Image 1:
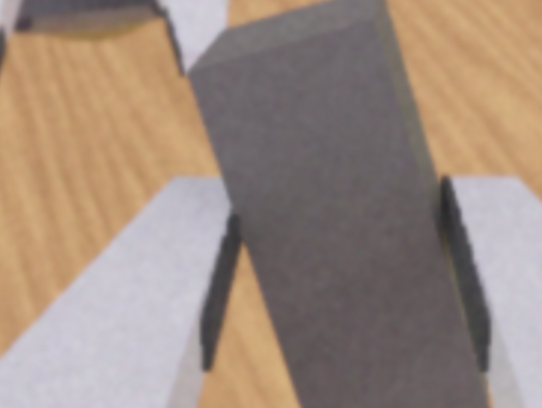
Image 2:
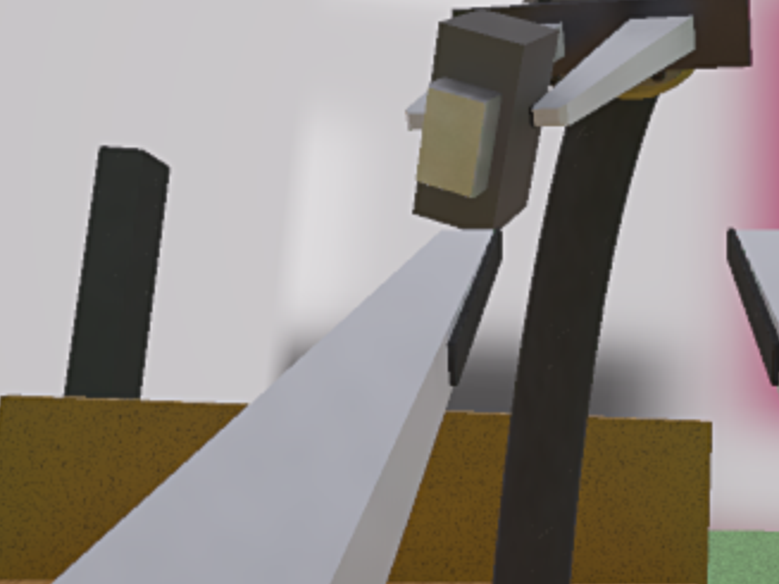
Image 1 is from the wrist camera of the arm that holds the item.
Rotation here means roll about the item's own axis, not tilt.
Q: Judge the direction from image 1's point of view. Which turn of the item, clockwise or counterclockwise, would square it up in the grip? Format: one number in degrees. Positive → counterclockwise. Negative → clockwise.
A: -17
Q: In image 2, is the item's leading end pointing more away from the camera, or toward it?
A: Toward
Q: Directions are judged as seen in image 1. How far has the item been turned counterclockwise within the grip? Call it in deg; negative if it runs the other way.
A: +17
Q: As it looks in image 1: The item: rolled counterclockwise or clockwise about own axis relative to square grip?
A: Counterclockwise
